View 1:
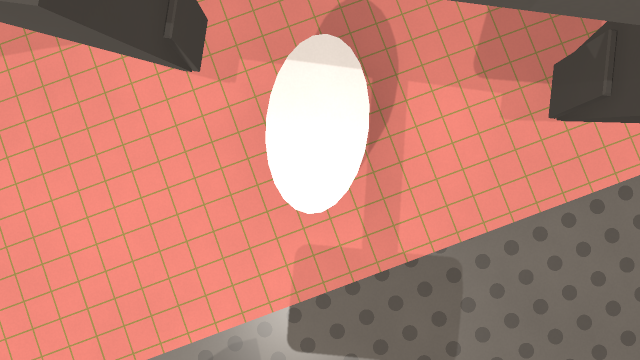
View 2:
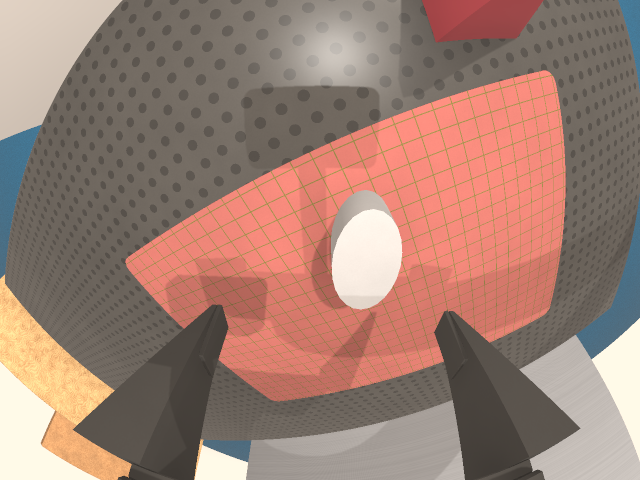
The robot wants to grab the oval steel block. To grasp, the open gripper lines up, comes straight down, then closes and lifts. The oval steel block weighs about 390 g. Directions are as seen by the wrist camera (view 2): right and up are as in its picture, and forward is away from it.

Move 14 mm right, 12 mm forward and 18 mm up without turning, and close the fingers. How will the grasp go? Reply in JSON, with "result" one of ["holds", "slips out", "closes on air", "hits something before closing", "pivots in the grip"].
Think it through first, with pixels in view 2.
Open fingertips: (256, 277) and (453, 282)
Their height above the table: 34 mm
Way in: clear.
Between the pads: nothing. They close 8 mm short of it.
Answer: {"result": "closes on air"}

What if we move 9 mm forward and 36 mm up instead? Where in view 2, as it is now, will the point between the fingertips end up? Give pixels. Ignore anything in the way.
(334, 248)

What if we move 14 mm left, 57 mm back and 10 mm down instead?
(297, 410)

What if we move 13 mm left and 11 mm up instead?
(307, 302)

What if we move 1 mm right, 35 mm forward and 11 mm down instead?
(333, 322)

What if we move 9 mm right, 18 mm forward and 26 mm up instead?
(350, 266)

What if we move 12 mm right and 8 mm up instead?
(359, 307)

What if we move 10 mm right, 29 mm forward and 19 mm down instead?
(348, 337)
